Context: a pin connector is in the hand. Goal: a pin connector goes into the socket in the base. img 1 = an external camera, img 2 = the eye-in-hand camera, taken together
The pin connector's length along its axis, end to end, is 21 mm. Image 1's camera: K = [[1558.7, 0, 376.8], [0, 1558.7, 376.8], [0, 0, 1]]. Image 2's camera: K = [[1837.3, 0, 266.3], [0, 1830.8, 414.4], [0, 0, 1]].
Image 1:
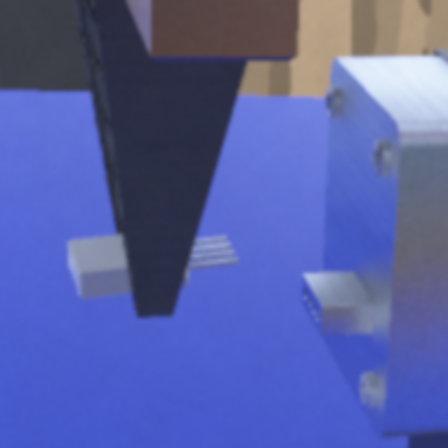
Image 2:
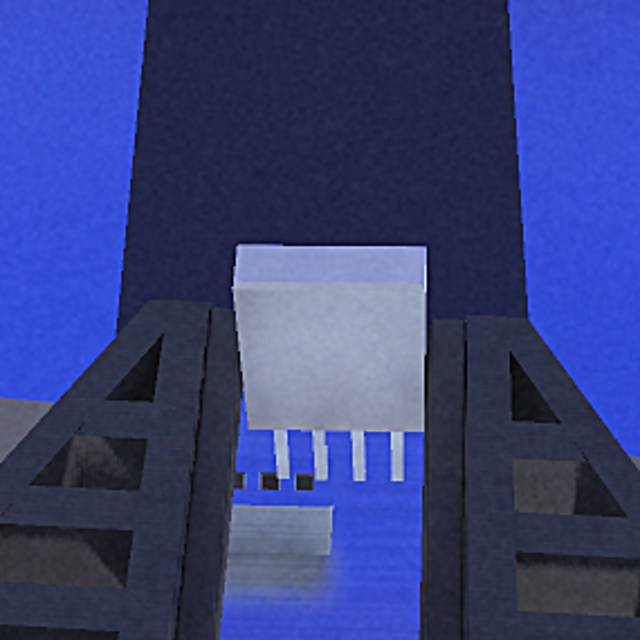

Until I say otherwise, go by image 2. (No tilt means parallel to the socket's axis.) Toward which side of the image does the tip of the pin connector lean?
Right
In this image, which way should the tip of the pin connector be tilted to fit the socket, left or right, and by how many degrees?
Left, 3 degrees
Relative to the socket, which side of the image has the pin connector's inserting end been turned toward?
Right
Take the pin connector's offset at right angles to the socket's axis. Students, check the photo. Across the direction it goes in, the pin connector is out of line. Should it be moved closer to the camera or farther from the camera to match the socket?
Farther
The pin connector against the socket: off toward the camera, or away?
toward the camera
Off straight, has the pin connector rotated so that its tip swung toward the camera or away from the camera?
Toward the camera
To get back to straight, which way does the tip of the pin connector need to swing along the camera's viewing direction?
Away from the camera
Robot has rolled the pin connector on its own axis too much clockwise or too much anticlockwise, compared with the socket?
clockwise
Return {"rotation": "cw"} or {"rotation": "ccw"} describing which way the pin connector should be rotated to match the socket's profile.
{"rotation": "ccw"}
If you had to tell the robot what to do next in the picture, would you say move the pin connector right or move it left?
I'd say move it left.
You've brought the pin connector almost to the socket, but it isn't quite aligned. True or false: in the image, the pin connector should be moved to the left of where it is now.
True
